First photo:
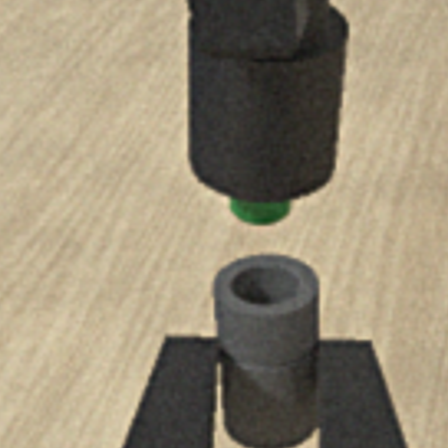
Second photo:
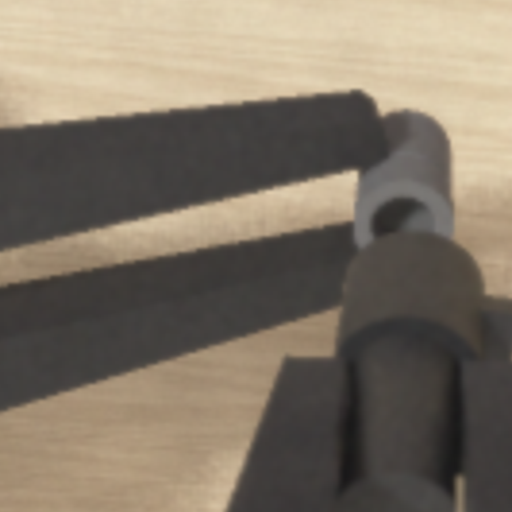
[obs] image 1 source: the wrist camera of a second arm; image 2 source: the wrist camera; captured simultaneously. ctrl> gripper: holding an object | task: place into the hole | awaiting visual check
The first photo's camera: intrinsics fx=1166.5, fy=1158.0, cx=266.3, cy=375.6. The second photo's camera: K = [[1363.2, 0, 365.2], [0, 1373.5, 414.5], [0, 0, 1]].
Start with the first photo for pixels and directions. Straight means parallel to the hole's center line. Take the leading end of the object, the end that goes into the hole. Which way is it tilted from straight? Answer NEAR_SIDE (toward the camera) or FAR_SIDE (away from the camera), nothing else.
FAR_SIDE

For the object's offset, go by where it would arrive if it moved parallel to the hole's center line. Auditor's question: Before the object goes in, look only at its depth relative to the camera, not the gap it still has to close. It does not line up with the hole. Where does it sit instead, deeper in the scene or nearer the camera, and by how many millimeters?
Deeper in the scene, 2 mm

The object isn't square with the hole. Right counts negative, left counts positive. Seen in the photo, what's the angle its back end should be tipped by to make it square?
4°

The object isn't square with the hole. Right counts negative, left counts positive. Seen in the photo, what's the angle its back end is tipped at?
-4°
